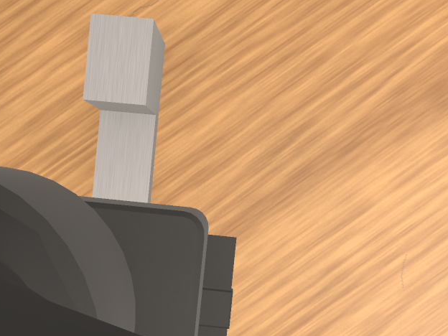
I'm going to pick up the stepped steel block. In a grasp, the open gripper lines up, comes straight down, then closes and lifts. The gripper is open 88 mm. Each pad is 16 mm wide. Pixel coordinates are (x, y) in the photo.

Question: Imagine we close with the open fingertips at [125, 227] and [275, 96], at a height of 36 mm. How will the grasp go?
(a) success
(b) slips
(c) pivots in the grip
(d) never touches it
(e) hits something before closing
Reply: d
